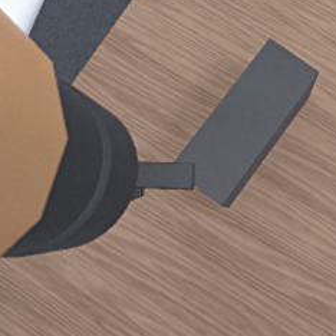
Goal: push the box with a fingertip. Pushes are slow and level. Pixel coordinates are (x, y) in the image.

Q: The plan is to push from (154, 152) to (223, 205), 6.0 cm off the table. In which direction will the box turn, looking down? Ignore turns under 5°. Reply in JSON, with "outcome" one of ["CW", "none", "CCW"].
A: {"outcome": "CCW"}
